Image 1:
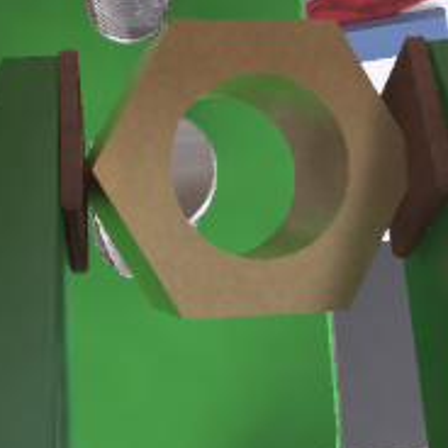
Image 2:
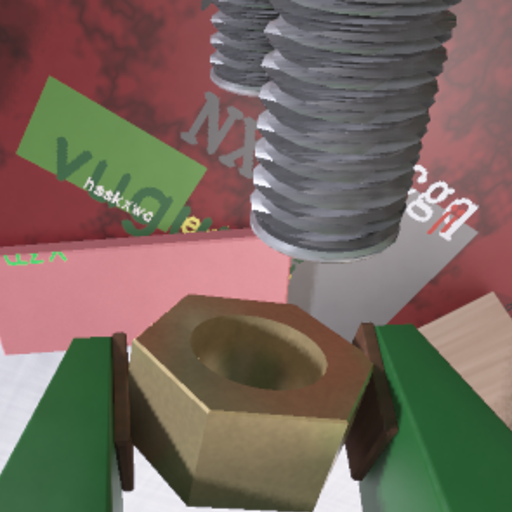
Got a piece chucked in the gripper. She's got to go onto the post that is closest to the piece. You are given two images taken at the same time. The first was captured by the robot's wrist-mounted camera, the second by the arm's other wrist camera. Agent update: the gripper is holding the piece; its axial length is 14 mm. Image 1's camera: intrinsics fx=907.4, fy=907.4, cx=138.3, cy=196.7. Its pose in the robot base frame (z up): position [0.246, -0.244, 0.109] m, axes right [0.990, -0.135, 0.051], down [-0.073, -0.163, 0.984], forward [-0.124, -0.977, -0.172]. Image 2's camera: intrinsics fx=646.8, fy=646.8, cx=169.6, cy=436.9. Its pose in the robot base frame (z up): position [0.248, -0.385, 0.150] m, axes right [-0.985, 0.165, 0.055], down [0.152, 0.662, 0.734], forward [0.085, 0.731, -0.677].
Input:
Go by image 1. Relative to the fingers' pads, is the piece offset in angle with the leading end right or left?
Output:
Left
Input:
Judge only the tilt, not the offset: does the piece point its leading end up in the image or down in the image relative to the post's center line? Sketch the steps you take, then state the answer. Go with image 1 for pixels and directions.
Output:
Leading end at (218, 176)
10 mm back along its center line: (248, 169)
If it were straight, that would be at (231, 155)
The difference has a component of 13.5 px down in the image
At about 10.82 px/mm, that's 13.5 / 10.82 = 1.2 mm
Its back end leans asin(1.2 / 10) = 7° that way, so its leading end points up in the image
=> Up
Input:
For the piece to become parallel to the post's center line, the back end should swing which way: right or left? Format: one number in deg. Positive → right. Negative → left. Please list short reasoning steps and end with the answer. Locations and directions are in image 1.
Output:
Leading end at (218, 176)
10 mm back along its center line: (248, 169)
If it were straight, that would be at (231, 155)
The difference has a component of 17.8 px right
At about 11.03 px/mm, that's 17.8 / 11.03 = 1.6 mm
Its back end leans asin(1.6 / 10) = 9° that way, so its leading end points left
=> -9
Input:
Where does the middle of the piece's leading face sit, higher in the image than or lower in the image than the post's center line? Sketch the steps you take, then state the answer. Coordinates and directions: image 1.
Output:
Leading end at (218, 176), post at (151, 170)
Gap along the axis ≈ 13.4 mm
Pushed straight on, it lands at (206, 199)
Its miss has a component of 28.9 px down in the image
Scale that way ≈ 8.46 px/mm
Offset = 28.9 / 8.46 = 3.4 mm
=> Lower
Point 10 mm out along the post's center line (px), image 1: (155, 150)
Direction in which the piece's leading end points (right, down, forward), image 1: [-0.18, 0.05, 0.98]
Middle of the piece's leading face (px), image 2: (258, 349)
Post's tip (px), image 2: (322, 226)
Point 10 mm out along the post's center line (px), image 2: (308, 304)
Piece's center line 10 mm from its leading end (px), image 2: (240, 417)
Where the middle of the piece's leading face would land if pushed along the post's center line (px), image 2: (270, 247)
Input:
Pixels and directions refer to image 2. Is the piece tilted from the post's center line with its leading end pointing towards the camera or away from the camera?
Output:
Away
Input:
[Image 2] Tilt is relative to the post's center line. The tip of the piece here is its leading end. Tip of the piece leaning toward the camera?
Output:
No
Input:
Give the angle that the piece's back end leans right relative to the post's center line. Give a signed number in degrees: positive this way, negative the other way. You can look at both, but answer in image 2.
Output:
-7
